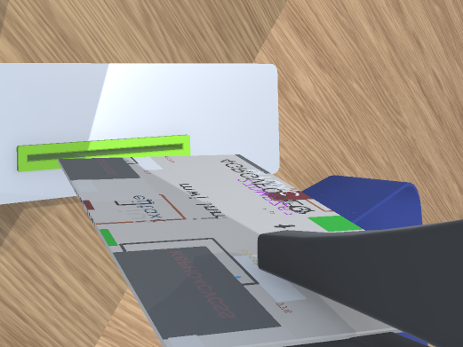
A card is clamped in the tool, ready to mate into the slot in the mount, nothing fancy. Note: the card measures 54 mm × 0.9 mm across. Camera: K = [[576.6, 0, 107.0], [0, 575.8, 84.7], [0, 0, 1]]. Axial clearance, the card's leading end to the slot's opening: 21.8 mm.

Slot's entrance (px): [110, 152]
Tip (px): [152, 158]
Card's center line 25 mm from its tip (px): [186, 188]
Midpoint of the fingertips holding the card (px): [270, 277]
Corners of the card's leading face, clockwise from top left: [63, 158], [235, 154], [234, 157], [62, 161]
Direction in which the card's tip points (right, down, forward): [-0.25, -0.17, 0.95]
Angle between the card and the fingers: 15°
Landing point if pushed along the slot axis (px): [116, 151]
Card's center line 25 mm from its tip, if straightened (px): [206, 167]
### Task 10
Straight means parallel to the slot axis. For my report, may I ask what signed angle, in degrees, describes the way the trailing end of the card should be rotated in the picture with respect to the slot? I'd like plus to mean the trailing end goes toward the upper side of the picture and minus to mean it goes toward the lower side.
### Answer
+13°
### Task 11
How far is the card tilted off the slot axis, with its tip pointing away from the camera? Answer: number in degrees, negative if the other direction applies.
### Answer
10
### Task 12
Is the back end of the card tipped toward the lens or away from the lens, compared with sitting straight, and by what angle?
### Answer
Toward the lens, 10°
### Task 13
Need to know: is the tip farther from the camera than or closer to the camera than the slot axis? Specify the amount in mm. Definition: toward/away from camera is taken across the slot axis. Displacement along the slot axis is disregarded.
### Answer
1.8 mm farther
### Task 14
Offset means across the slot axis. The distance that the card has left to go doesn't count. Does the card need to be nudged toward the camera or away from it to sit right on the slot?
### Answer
Toward it
